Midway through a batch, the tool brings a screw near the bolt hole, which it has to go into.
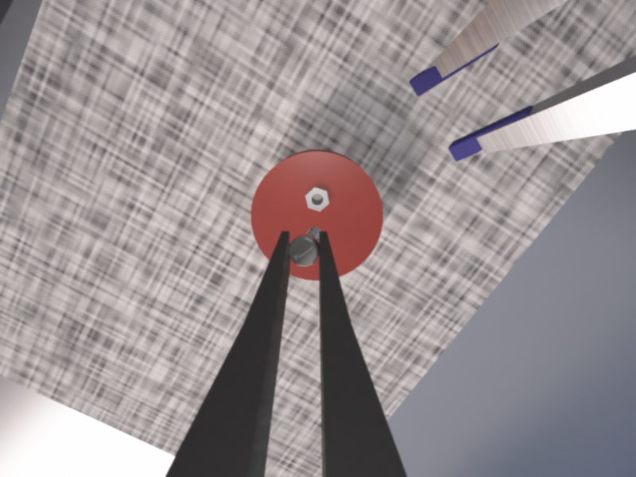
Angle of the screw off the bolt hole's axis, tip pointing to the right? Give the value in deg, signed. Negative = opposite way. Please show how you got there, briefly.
Tip at (315, 232)
20 mm back along its center line: (306, 246)
If it were straight, that would be at (314, 246)
The difference has a component of 7.6 px to the left
At about 2.6 px/mm, that's 7.6 / 2.6 = 2.9 mm
Its rear end leans asin(2.9 / 20) = 8° that way, so its tip points to the right
Answer: 8

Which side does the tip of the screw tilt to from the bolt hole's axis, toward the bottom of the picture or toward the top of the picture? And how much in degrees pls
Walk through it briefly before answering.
Tip at (315, 232)
20 mm back along its center line: (306, 246)
If it were straight, that would be at (314, 246)
The difference has a component of 0.4 px toward the top of the picture
At about 2.48 px/mm, that's 0.4 / 2.48 = 0.2 mm
Its rear end leans asin(0.2 / 20) = 1° that way, so its tip points toward the bottom of the picture
Answer: 1° down

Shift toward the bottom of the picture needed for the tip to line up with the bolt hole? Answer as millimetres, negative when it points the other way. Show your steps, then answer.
Tip at (315, 232), bolt hole at (317, 199)
Gap along the axis ≈ 44.9 mm
Pushed straight in, it lands at (316, 211)
Its miss has a component of 11.6 px toward the bottom of the picture
Scale that way ≈ 1.79 px/mm
Offset = 11.6 / 1.79 = 6.5 mm
Answer: -6.5
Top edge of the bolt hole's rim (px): (317, 193)
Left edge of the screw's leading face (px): (308, 232)
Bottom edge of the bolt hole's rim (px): (317, 205)
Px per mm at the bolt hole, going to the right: 1.8
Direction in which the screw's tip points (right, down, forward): [0.16, -0.27, 0.95]
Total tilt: 8°
